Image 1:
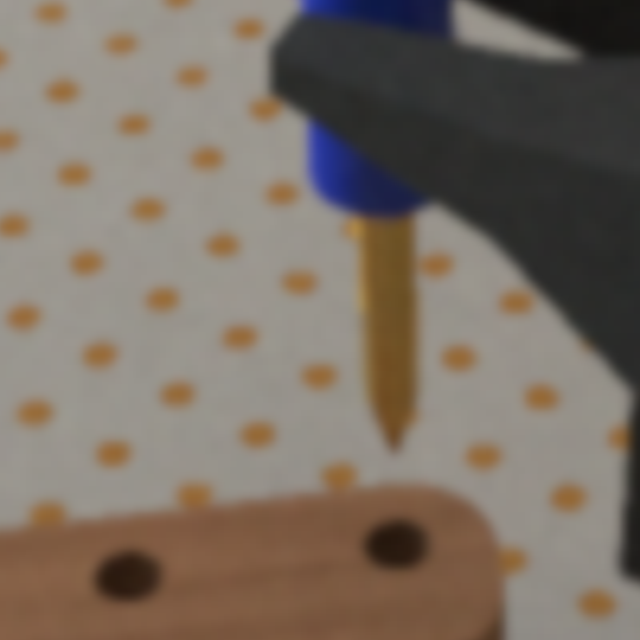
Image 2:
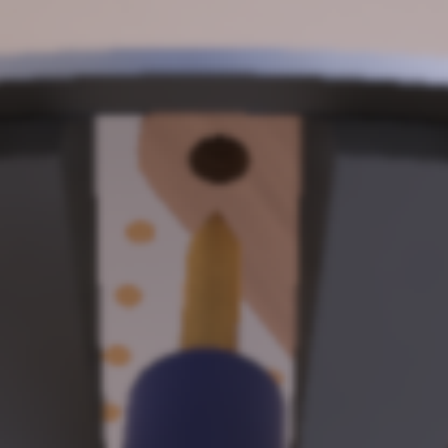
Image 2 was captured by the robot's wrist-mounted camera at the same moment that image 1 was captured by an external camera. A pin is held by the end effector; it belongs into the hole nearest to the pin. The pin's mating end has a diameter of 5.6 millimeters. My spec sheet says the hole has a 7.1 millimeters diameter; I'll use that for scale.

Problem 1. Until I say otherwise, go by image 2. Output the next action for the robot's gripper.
It's lined up and straight, so push it straight in.
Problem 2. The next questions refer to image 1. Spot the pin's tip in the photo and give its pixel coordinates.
(394, 451)
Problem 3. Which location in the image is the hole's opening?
(397, 544)
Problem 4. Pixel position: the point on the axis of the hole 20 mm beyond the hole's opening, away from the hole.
(392, 402)
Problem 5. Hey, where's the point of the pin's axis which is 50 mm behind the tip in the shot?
(379, 57)
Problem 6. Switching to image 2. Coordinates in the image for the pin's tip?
(216, 212)
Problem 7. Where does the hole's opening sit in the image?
(219, 160)
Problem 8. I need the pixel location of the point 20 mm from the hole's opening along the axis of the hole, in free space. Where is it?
(214, 242)
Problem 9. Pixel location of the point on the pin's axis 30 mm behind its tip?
(208, 365)
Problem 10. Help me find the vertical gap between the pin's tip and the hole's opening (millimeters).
13 mm
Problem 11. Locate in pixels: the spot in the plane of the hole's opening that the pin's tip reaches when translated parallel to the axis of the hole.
(219, 159)
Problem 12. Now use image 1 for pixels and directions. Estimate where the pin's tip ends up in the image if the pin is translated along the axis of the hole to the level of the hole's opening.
(398, 545)
